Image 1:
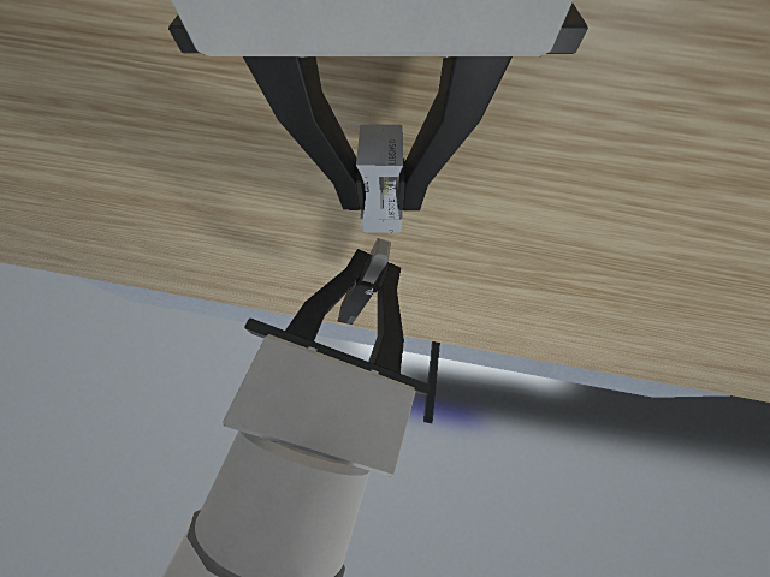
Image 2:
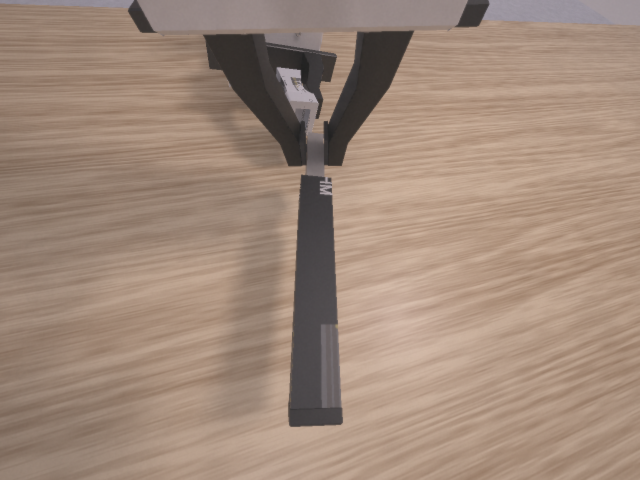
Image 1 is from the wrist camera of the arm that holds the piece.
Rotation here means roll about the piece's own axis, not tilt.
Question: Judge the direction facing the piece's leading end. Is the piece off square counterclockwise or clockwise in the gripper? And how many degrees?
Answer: 0 degrees
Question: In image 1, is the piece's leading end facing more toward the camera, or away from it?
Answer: Away
